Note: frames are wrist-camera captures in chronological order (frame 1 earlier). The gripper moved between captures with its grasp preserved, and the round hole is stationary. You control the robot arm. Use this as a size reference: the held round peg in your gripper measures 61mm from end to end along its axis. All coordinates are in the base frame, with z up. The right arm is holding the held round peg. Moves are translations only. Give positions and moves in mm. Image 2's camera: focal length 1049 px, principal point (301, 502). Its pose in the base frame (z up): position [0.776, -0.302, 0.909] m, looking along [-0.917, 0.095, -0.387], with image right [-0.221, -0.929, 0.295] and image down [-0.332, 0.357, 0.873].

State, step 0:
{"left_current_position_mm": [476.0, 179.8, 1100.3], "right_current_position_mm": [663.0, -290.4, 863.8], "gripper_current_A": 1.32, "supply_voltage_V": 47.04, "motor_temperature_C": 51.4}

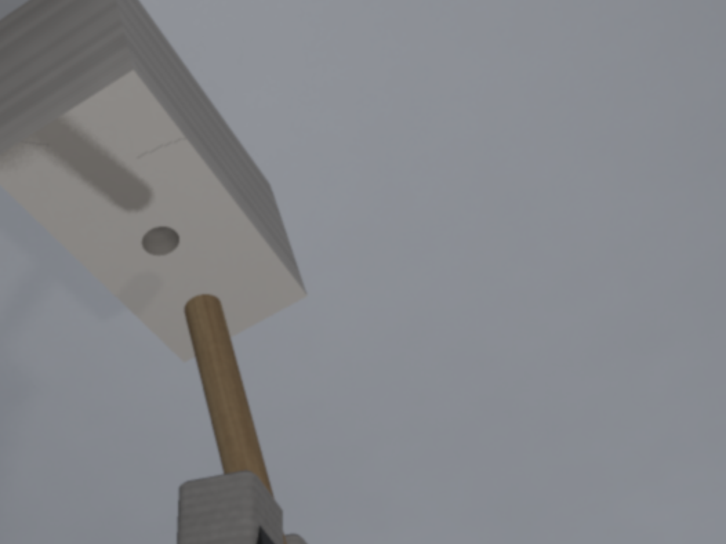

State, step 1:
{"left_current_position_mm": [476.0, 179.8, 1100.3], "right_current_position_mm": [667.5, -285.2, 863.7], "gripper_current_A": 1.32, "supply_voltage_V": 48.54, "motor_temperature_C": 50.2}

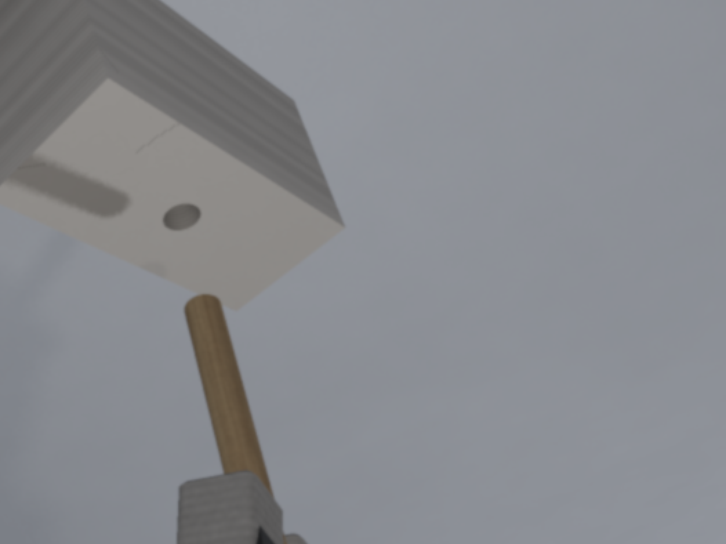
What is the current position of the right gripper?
[667.5, -285.2, 863.7]
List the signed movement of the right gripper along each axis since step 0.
[4.5, 5.2, -0.1]
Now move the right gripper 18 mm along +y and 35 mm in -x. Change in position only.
[-35.0, 18.0, 0.0]
